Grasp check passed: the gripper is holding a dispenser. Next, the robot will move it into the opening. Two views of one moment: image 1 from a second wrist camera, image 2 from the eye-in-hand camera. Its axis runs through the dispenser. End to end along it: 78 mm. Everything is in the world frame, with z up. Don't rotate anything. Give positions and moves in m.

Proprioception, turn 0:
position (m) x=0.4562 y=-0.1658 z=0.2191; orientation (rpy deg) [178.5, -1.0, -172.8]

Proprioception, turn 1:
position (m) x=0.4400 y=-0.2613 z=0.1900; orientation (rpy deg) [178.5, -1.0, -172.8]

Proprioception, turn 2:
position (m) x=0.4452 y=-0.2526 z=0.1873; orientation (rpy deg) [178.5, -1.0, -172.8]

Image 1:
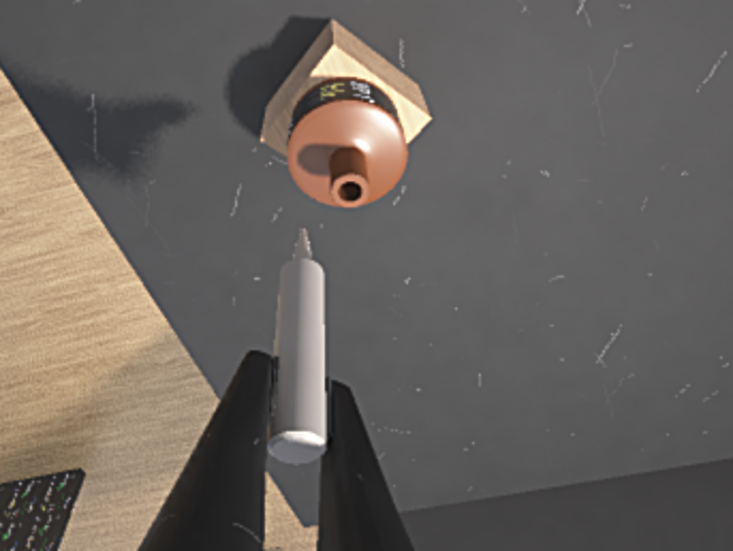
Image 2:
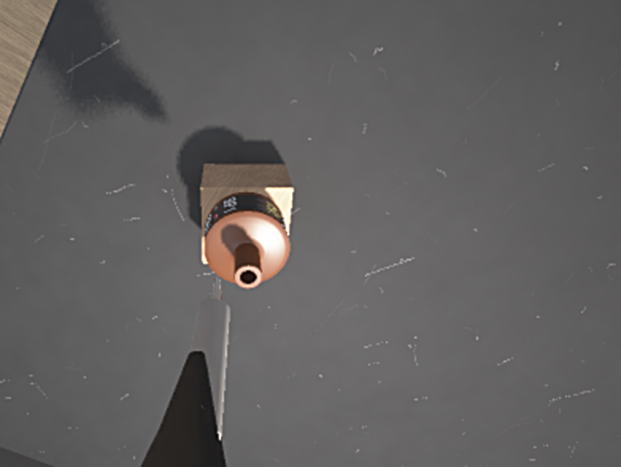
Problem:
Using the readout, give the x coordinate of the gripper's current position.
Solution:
0.4452 m
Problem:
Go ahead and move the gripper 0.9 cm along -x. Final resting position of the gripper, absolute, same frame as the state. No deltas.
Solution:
x=0.4362 y=-0.2526 z=0.1873
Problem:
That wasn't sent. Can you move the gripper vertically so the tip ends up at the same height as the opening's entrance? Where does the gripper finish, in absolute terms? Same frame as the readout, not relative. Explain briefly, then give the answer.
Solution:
Now at x=0.4452 y=-0.2526 z=0.1873
Move by x=0.0000 y=0.0000 z=-0.0138
x: 0.4452 + 0.0000 = 0.4452
y: -0.2526 + 0.0000 = -0.2526
z: 0.1873 - 0.0138 = 0.1735
So: x=0.4452 y=-0.2526 z=0.1735
